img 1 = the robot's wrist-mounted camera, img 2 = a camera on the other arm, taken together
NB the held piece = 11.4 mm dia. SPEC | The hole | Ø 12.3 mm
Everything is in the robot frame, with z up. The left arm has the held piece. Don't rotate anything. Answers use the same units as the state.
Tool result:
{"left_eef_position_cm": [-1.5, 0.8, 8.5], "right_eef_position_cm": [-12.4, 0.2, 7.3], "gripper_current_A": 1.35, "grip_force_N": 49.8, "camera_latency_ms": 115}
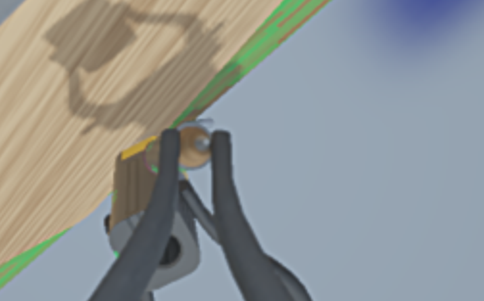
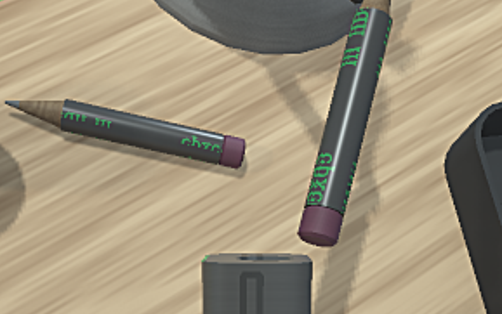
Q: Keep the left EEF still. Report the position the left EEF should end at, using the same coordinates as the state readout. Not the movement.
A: [-1.5, 0.8, 8.5]
